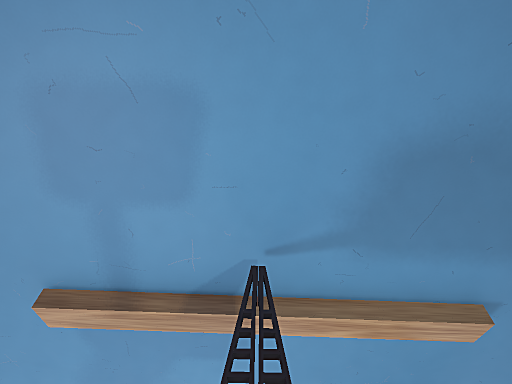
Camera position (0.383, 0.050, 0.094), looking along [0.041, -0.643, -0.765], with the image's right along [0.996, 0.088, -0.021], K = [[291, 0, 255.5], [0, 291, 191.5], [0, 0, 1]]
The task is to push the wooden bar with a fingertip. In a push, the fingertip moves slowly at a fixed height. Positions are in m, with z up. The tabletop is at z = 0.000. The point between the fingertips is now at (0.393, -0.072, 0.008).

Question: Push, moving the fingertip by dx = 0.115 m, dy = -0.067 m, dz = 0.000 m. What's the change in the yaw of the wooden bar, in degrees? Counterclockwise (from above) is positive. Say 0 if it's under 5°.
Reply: -12
